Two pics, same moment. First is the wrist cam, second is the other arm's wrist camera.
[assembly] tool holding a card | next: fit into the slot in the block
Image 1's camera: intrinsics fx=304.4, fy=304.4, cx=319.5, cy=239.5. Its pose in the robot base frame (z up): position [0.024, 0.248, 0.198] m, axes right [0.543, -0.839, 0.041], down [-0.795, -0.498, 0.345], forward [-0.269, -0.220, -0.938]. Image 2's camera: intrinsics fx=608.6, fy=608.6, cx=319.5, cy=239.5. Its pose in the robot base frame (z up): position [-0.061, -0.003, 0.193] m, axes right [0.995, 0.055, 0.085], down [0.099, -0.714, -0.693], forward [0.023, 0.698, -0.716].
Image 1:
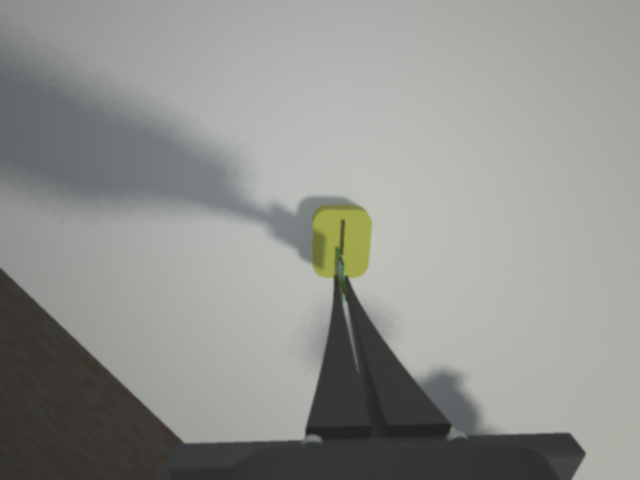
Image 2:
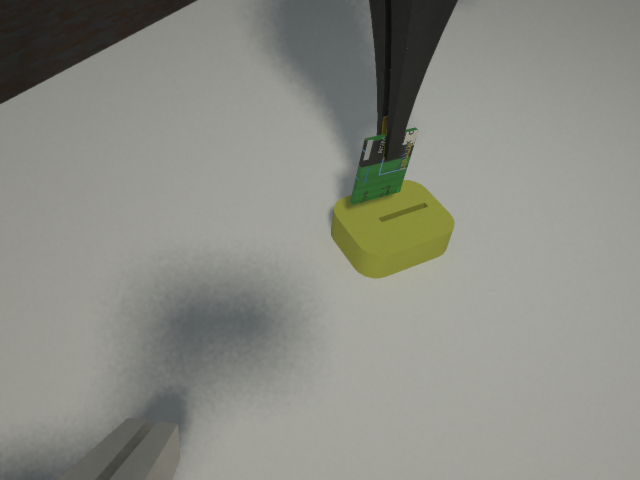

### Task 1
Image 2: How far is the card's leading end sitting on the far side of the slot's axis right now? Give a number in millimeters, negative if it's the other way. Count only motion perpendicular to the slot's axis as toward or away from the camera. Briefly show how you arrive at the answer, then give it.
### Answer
Image 2: leading end at (375, 197), slot at (403, 212)
Image 1: leading end at (336, 264), slot at (342, 238)
Let g be the gap along the axis, d the offset away from image 2's camera, and s the offset to the right in image 2
s ≈ -13.2 mm
In image 2 it looks 3.3 mm out along the axis: 0.75 g + 0.67 d + 0.02 s = 3.3
In image 1 it looks 14.8 mm out along the axis: 0.36 g - 0.82 d - 0.45 s = 14.8
Solving: g = 10.3 mm, d = -6.3 mm
Answer: -6.3

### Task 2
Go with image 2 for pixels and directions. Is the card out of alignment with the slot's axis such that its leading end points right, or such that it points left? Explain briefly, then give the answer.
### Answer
Leading end at (375, 197)
10 mm back along its center line: (380, 178)
If it were straight, that would be at (378, 178)
The difference has a component of 1.2 px right
At about 2.46 px/mm, that's 1.2 / 2.46 = 0.5 mm
Its tail end leans asin(0.5 / 10) = 3° that way, so its leading end points left
Answer: left

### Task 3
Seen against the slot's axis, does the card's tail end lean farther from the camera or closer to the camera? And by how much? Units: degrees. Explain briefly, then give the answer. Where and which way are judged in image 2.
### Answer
Leading end at (375, 197)
10 mm back along its center line: (380, 178)
If it were straight, that would be at (378, 178)
The difference has a component of 0.6 px farther from the camera
At about 1.56 px/mm, that's 0.6 / 1.56 = 0.4 mm
Its tail end leans asin(0.4 / 10) = 2° that way, so its leading end points closer to the camera
Answer: 2° farther
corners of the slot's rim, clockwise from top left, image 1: (340, 219), (345, 219), (343, 255), (339, 255)
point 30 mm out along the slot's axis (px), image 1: (347, 256)
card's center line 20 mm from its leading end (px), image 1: (339, 277)
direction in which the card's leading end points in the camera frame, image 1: [-0.04, -0.28, 0.96]
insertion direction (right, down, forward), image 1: [-0.04, -0.35, 0.94]
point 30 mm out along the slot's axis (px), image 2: (417, 157)
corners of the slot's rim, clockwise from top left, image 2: (378, 218), (424, 202), (428, 206), (381, 222)
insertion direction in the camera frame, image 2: [-0.09, 0.69, 0.72]
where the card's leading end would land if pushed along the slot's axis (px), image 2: (371, 215)
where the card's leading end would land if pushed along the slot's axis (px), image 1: (334, 258)
